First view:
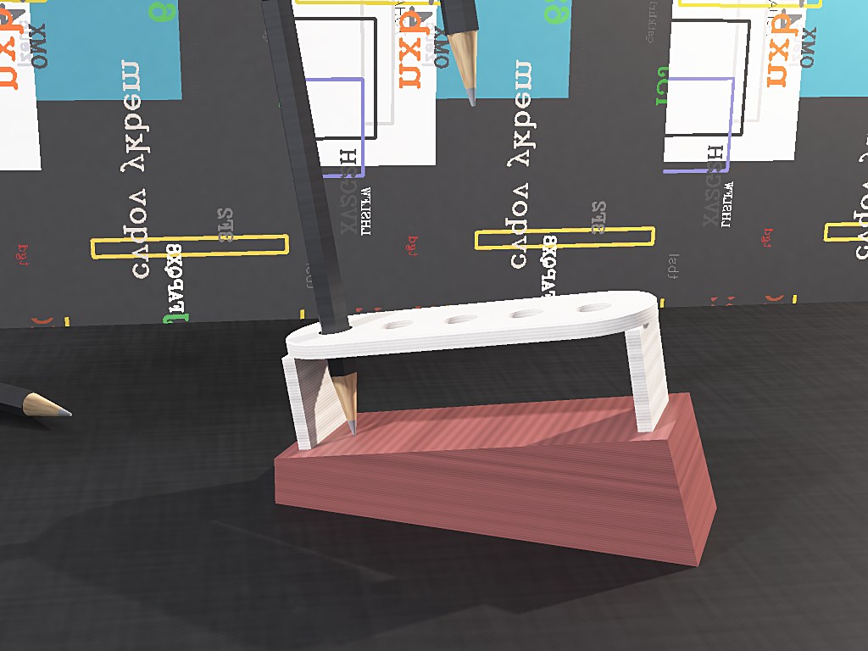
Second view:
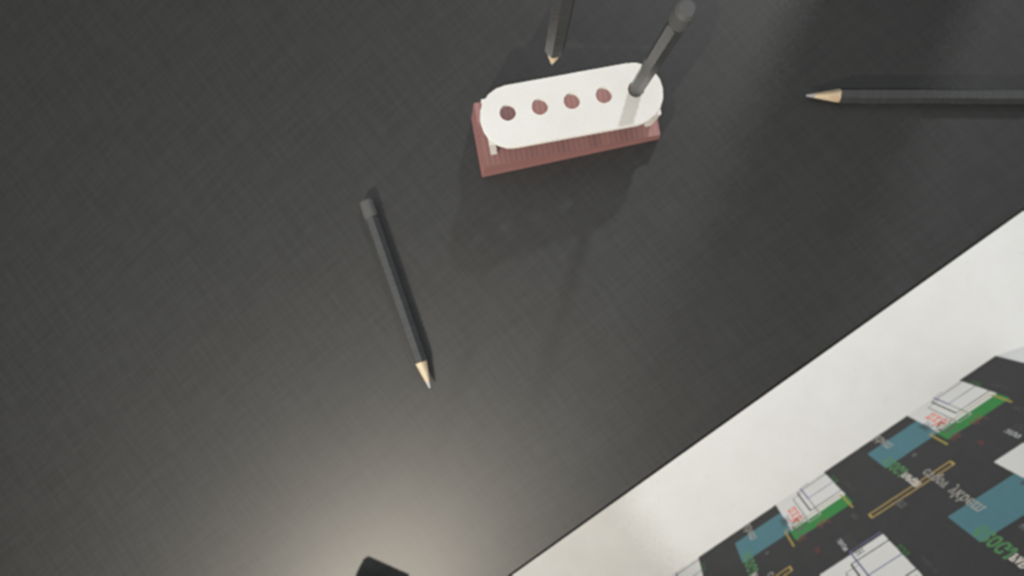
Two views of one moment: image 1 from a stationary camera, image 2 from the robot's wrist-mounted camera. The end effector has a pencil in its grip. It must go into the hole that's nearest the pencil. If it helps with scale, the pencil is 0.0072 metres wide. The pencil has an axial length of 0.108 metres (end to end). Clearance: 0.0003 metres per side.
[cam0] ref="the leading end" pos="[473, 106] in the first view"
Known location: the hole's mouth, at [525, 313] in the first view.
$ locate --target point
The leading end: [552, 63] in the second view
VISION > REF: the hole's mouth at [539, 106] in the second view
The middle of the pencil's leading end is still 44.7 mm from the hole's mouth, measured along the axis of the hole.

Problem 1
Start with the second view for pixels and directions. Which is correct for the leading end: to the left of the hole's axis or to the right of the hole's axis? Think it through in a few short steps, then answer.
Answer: Leading end at [552, 63], hole at [539, 106]
Gap along the axis ≈ 44.7 mm
Pushed straight in, it lands at [545, 97]
Its miss has a component of 4.4 px to the right
Scale that way ≈ 2.21 px/mm
Offset = 4.4 / 2.21 = 2.0 mm
Answer: right
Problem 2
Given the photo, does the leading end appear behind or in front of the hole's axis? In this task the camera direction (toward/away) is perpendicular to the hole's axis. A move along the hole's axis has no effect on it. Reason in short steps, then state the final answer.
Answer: The second view: leading end at [552, 63], hole at [539, 106]
The first view: leading end at [473, 106], hole at [525, 313]
Let g be the gap along the axis, d the offset away from the second view's camera, and s the offset to the right in the second view
s ≈ 2.0 mm
In the second view it looks 16.3 mm out along the axis: 0.27 g + 0.96 d - 0.01 s = 16.3
In the first view it looks 43.3 mm out along the axis: 0.98 g - 0.16 d + 0.12 s = 43.3
Solving: g = 44.7 mm, d = 4.4 mm
Answer: behind
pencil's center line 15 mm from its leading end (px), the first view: [461, 31]
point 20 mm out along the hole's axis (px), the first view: [511, 221]
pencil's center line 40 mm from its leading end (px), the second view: [559, 20]
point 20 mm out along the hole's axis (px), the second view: [541, 93]
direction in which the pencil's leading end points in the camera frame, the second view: [0.00, 0.00, 1.00]
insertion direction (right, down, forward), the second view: [0.00, 0.00, 1.00]
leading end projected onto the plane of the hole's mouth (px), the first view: [505, 318]
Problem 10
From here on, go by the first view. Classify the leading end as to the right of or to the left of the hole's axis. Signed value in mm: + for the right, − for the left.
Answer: -4.2
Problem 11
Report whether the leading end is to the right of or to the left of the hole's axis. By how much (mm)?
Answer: left, 4.2 mm
